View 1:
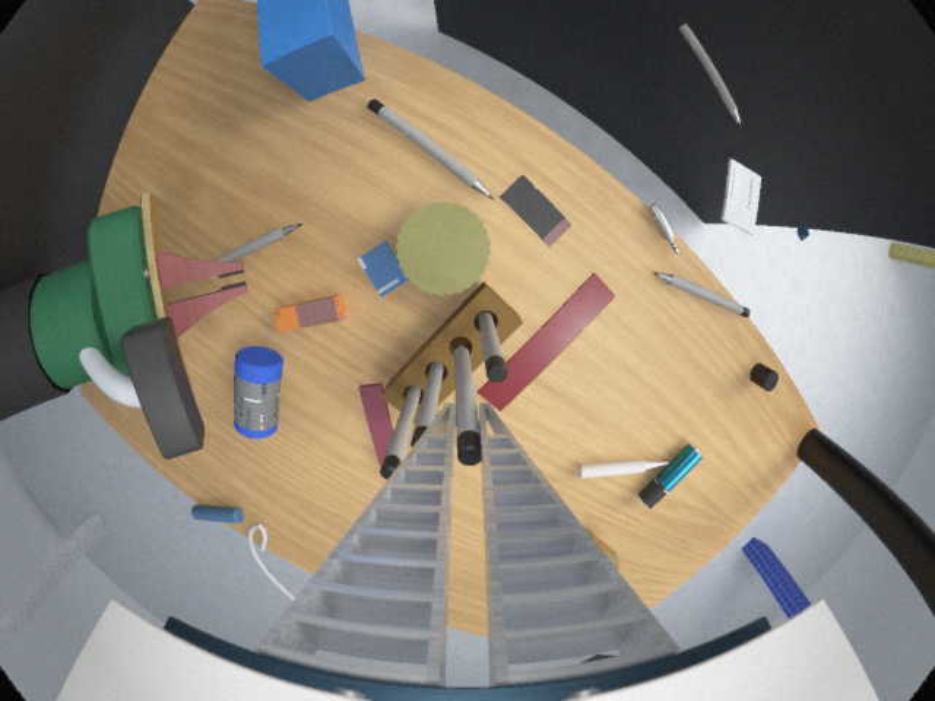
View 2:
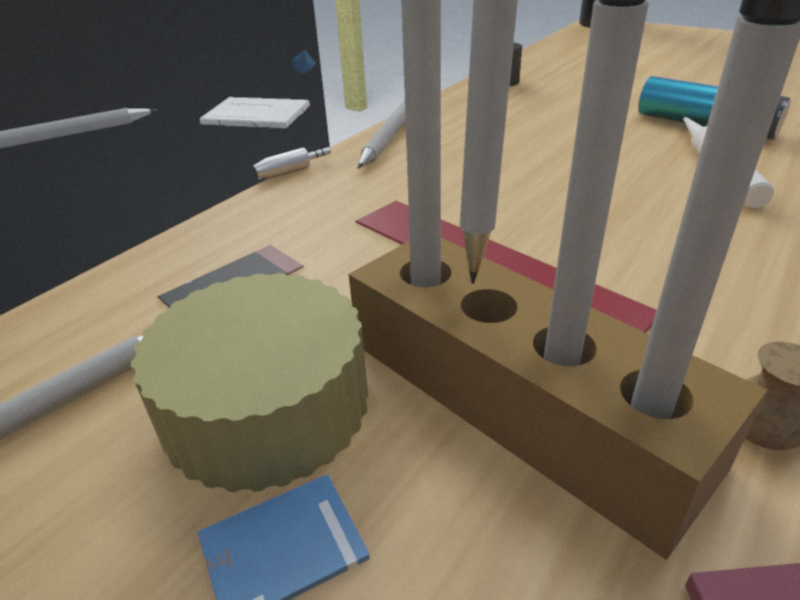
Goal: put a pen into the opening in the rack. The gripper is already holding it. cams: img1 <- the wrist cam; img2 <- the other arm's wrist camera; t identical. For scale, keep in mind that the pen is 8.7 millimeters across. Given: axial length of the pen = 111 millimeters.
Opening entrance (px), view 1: [460, 347]
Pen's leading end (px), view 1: [460, 344]
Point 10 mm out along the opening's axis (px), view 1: [460, 352]
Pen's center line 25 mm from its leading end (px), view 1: [461, 359]
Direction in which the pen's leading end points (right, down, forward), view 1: [-0.05, -0.35, 0.94]
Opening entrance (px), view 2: [488, 305]
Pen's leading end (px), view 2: [472, 282]
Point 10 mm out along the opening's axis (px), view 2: [490, 274]
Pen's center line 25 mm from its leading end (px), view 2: [480, 192]
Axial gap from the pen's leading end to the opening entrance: 7 mm
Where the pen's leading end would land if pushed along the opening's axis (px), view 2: [471, 305]
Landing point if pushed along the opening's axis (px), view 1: [460, 340]
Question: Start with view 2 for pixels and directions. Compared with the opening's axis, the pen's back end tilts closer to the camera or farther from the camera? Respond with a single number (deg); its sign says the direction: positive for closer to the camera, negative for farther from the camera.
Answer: -3
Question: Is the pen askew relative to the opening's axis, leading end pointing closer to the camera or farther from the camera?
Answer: Closer
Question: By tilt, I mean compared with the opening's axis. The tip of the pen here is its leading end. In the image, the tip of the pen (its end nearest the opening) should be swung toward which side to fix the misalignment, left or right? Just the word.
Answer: right
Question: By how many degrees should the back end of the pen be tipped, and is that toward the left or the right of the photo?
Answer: 2°, toward the left.
